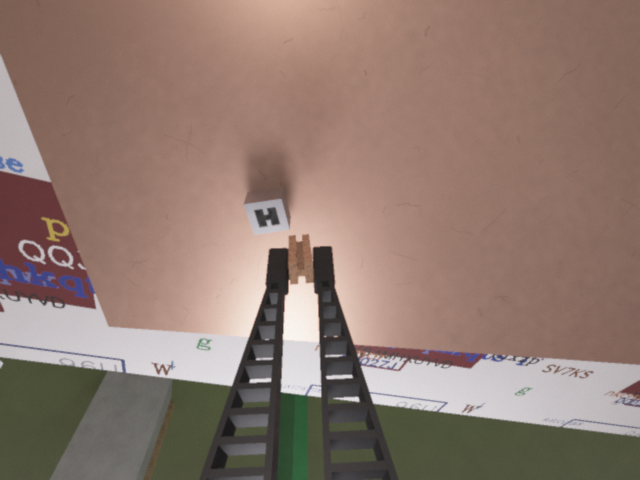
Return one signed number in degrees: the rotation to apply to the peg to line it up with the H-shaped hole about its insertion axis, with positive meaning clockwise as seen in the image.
-7

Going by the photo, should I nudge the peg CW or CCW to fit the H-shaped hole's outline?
Nudge it 7° CCW.

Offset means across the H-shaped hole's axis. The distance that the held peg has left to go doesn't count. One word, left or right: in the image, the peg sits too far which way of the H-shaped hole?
right

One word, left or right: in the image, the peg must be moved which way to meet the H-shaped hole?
left

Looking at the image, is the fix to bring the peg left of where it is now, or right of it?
The fix is to bring it left.

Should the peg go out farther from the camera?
No

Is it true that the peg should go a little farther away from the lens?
No

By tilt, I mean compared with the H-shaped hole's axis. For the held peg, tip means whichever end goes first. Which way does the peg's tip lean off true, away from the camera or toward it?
Away

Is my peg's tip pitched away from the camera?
Yes.

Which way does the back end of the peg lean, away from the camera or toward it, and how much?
Toward the camera, 15 degrees.
